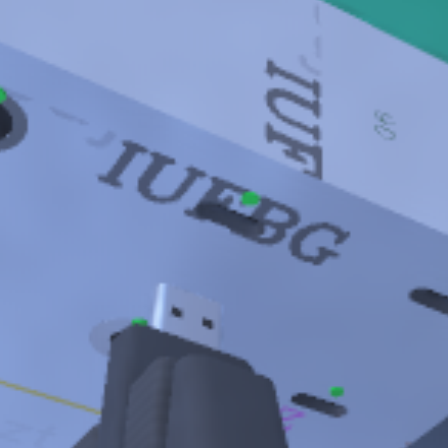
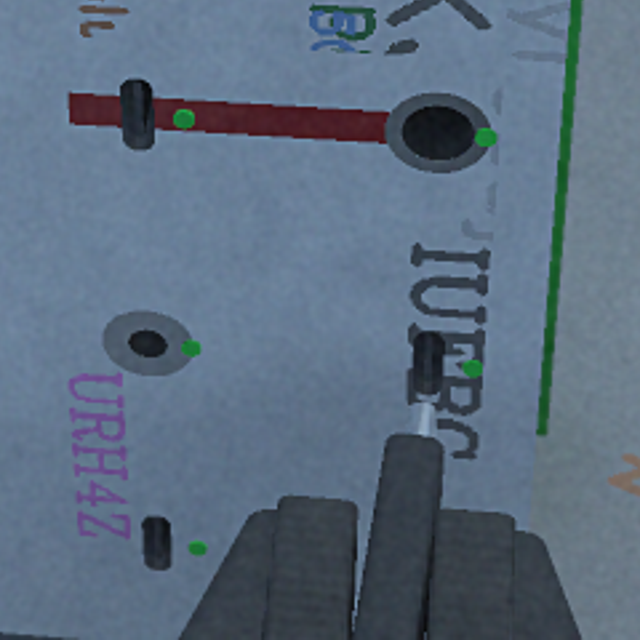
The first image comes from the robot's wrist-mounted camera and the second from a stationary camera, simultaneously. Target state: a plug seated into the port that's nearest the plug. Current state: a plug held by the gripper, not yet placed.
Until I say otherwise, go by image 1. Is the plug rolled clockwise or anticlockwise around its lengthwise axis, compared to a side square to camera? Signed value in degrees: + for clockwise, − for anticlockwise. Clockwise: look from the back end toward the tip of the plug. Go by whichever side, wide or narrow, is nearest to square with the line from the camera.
25
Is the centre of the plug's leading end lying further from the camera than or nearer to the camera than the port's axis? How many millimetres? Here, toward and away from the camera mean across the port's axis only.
nearer, 2.1 mm
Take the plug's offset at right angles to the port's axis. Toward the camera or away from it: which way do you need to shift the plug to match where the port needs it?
Away
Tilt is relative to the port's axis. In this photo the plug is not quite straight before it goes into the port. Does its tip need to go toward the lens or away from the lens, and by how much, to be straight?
Away from the lens, 3°
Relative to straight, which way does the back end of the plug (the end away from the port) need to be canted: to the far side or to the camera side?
Camera side
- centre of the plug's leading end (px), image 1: (189, 297)
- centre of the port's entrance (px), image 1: (231, 219)
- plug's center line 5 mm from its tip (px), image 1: (185, 336)
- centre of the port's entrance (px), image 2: (428, 363)
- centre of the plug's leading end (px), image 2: (422, 431)
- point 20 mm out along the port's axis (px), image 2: (417, 519)
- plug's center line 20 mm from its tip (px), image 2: (395, 597)
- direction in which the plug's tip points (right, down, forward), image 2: [0.21, -0.61, 0.76]
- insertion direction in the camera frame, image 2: [0.14, -0.62, 0.77]
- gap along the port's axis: 13.3 mm
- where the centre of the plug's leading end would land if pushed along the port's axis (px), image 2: (429, 329)
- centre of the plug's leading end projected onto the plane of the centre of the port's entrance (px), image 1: (194, 205)
